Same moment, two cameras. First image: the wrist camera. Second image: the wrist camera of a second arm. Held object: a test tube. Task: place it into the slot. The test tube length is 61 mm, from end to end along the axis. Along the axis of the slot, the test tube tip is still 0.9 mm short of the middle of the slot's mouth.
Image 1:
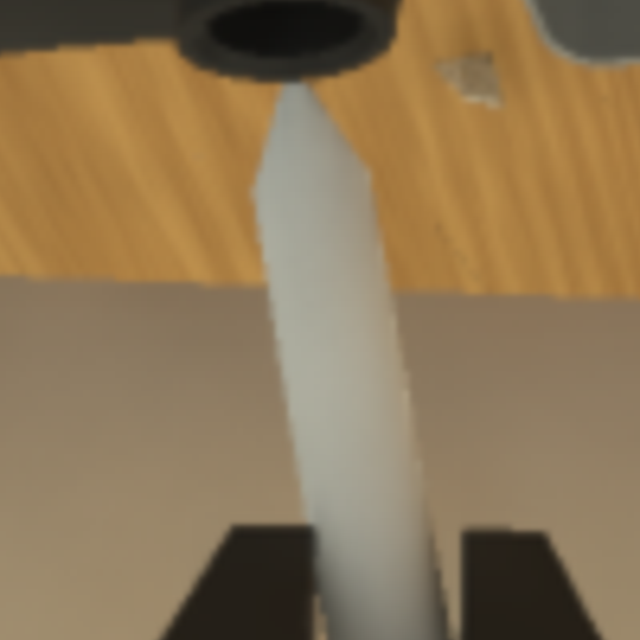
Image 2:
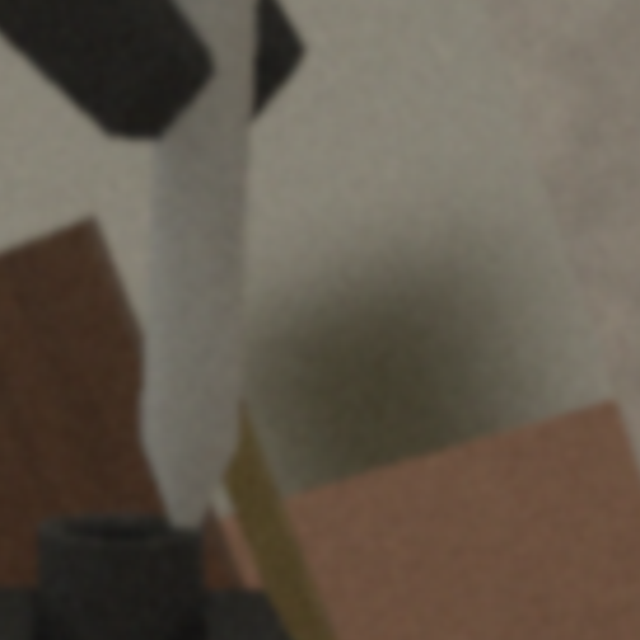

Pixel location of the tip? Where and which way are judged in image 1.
[295, 88]
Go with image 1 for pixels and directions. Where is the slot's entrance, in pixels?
[285, 38]
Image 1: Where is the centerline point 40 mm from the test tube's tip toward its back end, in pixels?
[374, 553]
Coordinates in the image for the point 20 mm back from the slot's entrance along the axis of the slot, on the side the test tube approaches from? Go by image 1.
[297, 280]
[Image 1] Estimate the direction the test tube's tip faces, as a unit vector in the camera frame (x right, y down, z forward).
[-0.16, -0.95, 0.27]
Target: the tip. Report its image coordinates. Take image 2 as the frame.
[186, 527]
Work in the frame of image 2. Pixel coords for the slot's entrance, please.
[121, 527]
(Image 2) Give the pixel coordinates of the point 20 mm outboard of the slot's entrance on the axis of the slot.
[123, 330]
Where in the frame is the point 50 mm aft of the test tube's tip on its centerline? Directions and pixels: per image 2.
[206, 14]
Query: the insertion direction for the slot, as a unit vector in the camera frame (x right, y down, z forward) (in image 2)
[-0.02, 0.97, 0.22]
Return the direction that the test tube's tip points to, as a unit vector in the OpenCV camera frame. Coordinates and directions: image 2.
[-0.04, 0.99, 0.10]
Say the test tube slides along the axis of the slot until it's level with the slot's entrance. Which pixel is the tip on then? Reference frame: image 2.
[186, 536]
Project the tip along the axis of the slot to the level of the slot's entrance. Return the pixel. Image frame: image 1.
[294, 78]
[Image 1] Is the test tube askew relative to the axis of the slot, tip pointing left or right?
Left
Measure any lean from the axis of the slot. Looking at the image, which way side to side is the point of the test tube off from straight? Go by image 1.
Left
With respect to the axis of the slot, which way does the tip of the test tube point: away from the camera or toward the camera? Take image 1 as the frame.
Away
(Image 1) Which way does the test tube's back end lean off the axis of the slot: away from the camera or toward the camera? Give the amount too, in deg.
Toward, 3 degrees
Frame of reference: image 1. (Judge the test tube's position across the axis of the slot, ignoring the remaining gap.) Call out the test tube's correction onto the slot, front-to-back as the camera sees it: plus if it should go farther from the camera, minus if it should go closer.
-8 mm
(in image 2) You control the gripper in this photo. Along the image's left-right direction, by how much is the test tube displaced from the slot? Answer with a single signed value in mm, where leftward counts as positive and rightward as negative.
-7 mm
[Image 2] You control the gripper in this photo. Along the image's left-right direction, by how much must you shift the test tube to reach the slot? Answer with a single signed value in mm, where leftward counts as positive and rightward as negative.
+7 mm
